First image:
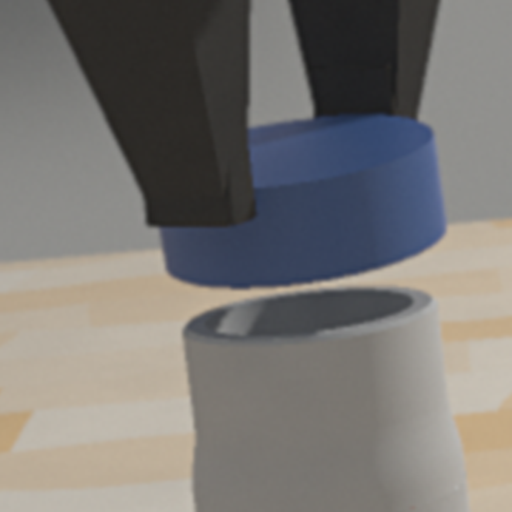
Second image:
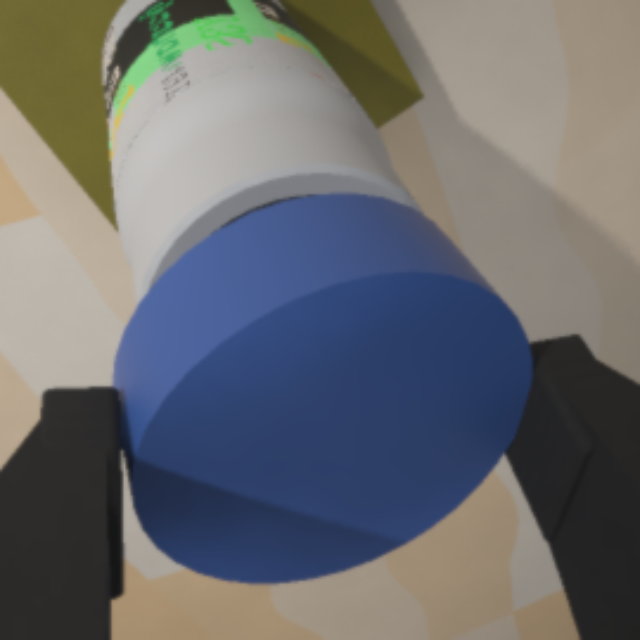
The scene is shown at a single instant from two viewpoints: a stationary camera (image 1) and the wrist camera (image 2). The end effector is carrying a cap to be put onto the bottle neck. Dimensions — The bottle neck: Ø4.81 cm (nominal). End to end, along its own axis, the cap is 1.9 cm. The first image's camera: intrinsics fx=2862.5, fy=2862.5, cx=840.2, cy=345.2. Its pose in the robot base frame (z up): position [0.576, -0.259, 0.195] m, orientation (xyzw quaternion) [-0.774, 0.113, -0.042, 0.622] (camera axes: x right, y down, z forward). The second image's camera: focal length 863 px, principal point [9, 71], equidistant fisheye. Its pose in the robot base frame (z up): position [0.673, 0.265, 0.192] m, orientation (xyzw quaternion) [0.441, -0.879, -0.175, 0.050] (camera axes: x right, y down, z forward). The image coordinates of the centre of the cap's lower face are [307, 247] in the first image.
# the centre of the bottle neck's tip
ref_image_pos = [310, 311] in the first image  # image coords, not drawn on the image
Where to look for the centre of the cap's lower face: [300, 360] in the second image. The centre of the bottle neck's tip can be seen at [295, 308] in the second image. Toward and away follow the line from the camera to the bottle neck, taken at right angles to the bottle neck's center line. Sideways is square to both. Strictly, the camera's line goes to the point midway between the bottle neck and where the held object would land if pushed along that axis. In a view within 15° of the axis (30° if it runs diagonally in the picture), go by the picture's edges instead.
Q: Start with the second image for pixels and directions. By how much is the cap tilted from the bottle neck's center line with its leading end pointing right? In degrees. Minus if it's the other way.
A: -5
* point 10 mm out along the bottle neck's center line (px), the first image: [304, 259]
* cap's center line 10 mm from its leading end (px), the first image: [299, 196]
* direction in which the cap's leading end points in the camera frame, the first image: [0.09, 0.95, 0.31]
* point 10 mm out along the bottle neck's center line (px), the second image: [309, 349]
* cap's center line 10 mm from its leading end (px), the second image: [322, 406]
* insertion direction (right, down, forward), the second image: [0.07, -0.35, 0.93]
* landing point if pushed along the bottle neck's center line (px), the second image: [283, 310]
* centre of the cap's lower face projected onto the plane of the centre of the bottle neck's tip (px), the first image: [314, 309]
